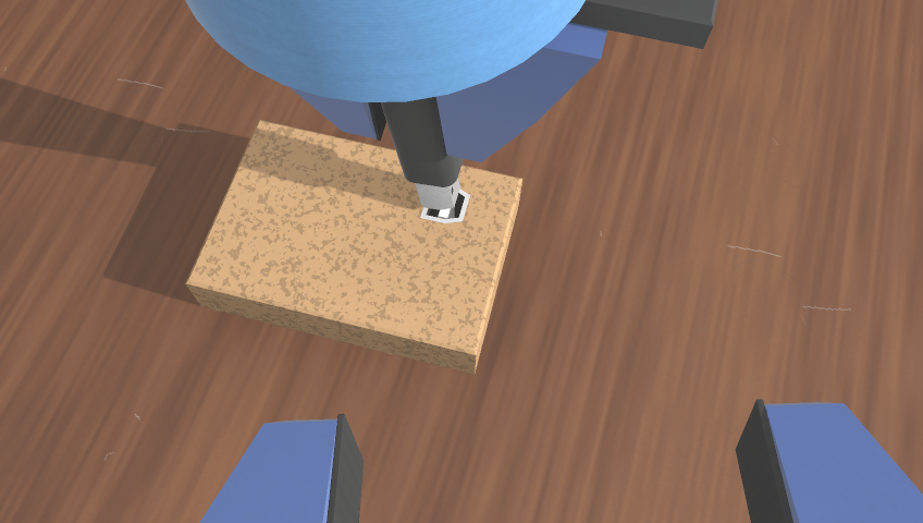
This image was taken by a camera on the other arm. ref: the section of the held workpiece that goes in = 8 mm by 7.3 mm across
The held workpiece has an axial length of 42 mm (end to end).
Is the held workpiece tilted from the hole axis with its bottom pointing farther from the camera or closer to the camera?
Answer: closer

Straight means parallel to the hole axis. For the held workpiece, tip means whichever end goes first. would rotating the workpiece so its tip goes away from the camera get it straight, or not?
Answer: yes

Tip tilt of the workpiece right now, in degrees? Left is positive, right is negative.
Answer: -8°

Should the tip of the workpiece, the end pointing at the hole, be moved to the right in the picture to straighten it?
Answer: No
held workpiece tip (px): (442, 195)
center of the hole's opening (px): (446, 203)
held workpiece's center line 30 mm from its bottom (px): (420, 113)
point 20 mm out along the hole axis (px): (445, 155)
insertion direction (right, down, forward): [-0.01, 0.44, 0.90]
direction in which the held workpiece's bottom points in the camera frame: [0.12, 0.47, 0.87]
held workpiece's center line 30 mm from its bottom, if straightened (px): (440, 117)
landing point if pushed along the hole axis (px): (442, 202)
